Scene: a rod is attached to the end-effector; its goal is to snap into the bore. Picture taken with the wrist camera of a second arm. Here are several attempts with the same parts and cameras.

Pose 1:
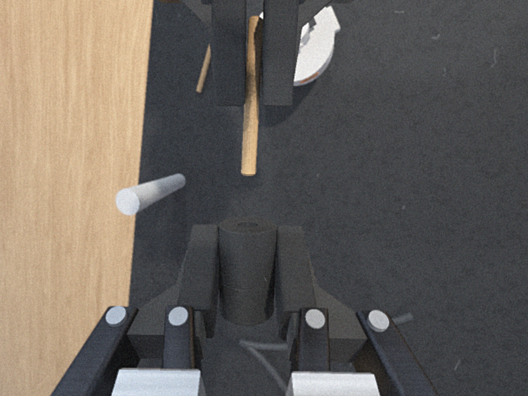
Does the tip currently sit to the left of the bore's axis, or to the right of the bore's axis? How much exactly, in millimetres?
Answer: 0.0 mm
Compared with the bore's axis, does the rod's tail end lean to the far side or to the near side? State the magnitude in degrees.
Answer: 0°
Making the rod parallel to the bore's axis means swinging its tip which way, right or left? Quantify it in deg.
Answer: Right, 2°
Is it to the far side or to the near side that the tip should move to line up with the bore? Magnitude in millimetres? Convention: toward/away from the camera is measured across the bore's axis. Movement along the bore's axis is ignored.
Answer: Near side, 7.1 mm
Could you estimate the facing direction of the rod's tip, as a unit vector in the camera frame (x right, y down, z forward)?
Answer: [-0.05, 0.98, 0.17]
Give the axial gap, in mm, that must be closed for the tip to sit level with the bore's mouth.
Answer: 14.6 mm

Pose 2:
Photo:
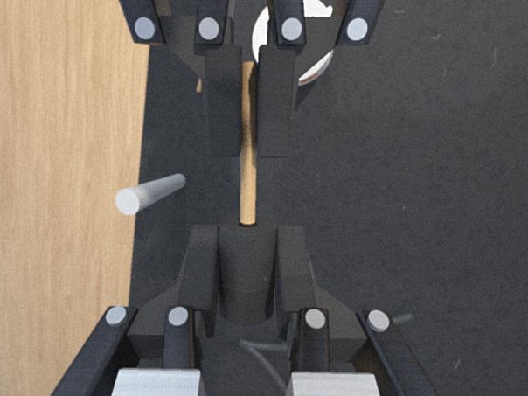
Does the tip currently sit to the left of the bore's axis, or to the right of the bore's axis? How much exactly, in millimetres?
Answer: 0.0 mm
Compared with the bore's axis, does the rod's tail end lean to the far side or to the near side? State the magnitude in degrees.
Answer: 0°
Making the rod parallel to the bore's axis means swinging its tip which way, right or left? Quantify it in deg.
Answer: 0°
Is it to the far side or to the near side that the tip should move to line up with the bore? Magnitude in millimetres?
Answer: 0.0 mm
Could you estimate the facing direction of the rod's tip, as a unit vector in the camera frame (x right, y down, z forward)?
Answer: [-0.01, 0.99, 0.17]
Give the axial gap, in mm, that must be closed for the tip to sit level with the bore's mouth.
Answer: 0.1 mm

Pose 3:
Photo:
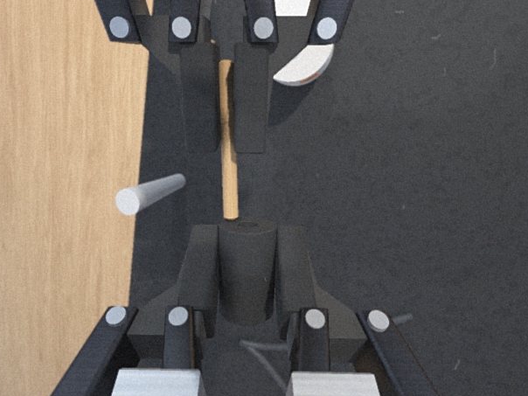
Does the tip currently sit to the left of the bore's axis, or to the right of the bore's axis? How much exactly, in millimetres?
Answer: Left, 5.3 mm
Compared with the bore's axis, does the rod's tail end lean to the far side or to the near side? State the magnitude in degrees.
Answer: 0°
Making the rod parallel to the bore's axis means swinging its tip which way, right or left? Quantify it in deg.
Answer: Left, 2°
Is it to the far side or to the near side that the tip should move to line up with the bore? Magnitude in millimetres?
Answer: Near side, 2.4 mm
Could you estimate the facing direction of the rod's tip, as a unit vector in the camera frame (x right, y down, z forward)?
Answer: [0.02, 0.99, 0.17]
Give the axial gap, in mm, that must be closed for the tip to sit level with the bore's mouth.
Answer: 1.1 mm

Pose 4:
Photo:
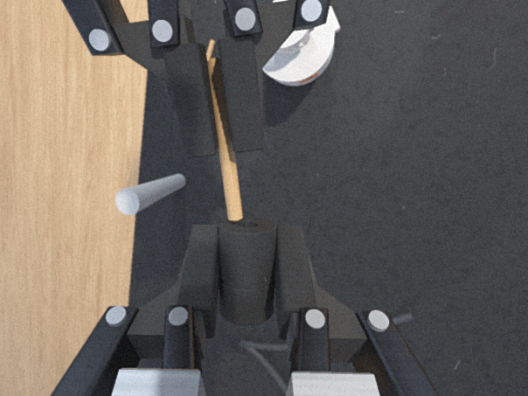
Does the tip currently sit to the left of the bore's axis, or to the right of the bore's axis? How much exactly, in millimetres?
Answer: Left, 3.7 mm
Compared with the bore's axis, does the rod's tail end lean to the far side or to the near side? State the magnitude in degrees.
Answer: Near side, 1°
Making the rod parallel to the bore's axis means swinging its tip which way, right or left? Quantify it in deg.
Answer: Left, 8°
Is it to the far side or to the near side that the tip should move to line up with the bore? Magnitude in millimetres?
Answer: Far side, 0.2 mm
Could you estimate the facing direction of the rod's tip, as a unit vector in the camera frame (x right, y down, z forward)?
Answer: [0.12, 0.98, 0.18]
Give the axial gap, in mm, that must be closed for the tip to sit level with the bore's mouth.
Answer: 1.3 mm

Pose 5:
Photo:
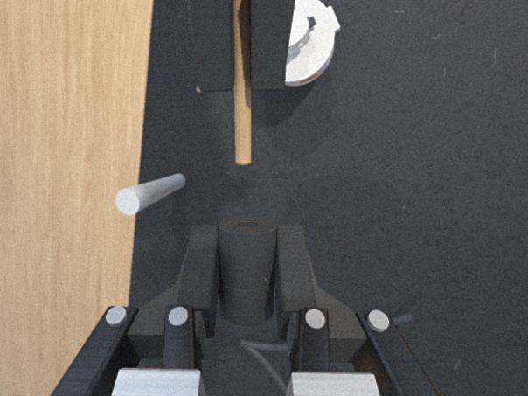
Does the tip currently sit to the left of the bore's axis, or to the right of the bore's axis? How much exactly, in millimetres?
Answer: Left, 1.6 mm
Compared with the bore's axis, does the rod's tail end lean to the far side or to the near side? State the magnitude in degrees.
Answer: Near side, 9°
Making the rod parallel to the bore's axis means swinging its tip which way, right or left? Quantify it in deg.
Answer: Left, 1°
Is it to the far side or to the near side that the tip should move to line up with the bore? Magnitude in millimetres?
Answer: Near side, 0.1 mm
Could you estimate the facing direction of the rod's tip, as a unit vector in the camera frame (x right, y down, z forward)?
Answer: [0.01, 0.95, 0.31]
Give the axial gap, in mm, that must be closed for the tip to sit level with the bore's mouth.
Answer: 18.9 mm

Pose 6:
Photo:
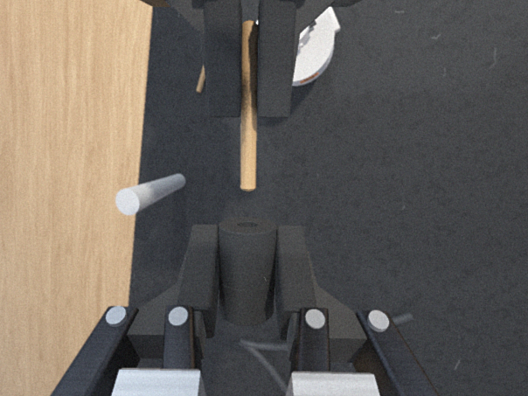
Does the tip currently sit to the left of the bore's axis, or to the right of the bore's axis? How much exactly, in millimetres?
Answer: 0.0 mm
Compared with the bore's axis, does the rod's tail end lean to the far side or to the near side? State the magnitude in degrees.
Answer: 0°
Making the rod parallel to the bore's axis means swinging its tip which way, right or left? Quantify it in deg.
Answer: 0°
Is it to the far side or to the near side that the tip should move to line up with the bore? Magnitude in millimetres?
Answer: Near side, 0.1 mm
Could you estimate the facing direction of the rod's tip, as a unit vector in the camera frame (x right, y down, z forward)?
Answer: [-0.01, 0.99, 0.17]
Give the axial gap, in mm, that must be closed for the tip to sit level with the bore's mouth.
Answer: 11.0 mm
